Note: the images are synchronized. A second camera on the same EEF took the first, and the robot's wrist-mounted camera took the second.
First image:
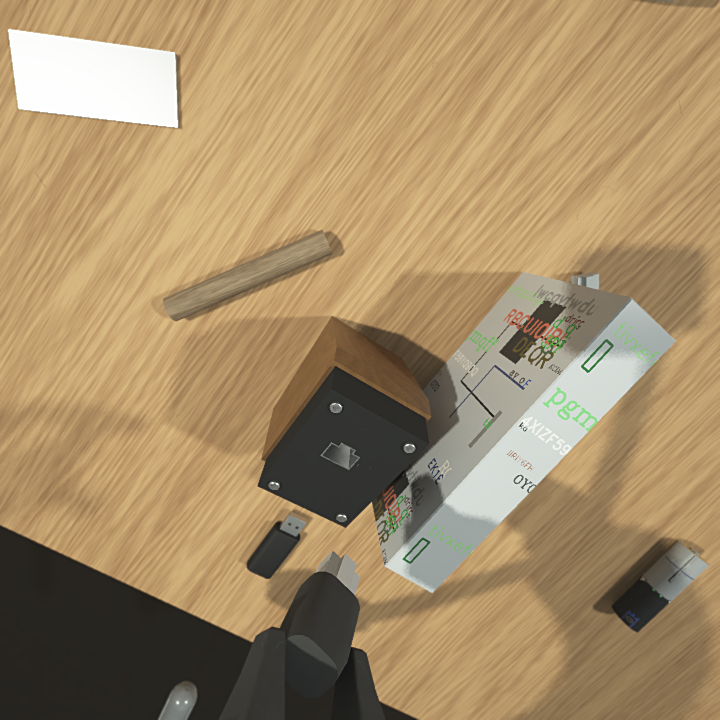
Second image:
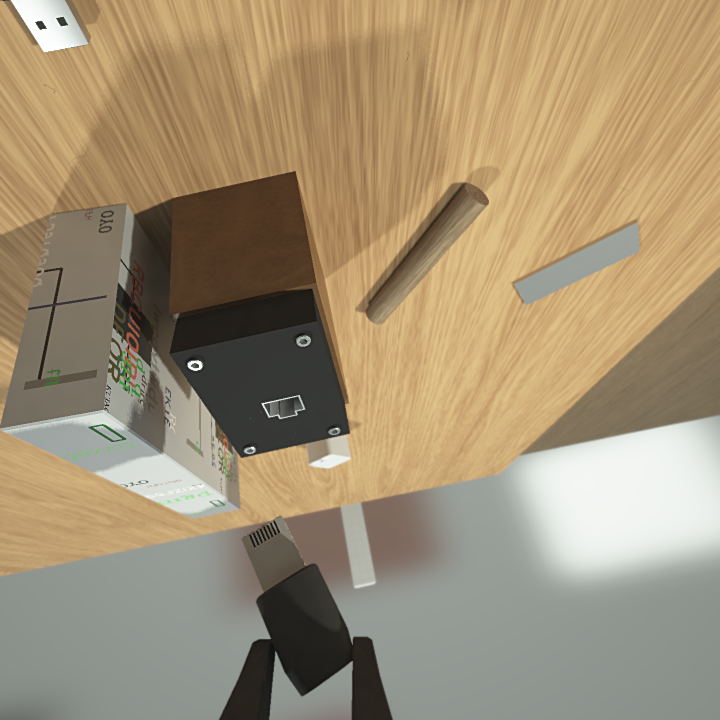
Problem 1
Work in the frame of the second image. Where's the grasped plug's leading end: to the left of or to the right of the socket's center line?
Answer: Left
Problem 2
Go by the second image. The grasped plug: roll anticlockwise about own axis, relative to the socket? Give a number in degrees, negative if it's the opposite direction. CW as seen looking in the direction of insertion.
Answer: -6.0
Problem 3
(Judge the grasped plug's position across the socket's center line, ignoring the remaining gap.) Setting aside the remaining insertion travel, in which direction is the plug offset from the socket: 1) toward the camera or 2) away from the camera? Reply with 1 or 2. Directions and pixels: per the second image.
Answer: 1
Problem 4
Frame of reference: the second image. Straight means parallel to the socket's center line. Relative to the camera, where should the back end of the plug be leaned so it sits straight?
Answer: Toward the camera
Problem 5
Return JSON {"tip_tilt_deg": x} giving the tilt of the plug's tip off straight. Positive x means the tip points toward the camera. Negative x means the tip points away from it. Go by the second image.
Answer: {"tip_tilt_deg": 11.3}
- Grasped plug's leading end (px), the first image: [339, 569]
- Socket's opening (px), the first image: [340, 456]
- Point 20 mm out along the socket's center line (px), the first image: [335, 495]
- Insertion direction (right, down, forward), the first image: [0.04, -0.50, 0.86]
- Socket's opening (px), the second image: [283, 406]
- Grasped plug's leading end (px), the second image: [263, 528]
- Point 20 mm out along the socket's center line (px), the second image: [286, 455]
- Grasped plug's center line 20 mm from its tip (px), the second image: [295, 600]
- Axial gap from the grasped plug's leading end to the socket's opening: 44 mm
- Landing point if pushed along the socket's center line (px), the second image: [262, 404]
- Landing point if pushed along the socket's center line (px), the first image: [349, 469]
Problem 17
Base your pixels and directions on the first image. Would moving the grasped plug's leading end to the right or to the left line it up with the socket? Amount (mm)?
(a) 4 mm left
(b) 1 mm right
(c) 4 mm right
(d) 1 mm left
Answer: a
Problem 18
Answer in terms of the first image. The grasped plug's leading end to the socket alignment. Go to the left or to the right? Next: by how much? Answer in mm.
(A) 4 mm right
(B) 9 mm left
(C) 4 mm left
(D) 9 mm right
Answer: C
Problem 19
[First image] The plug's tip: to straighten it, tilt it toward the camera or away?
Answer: Toward, by 24.0°.
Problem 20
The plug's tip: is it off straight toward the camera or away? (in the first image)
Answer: Away, by 24.0°.
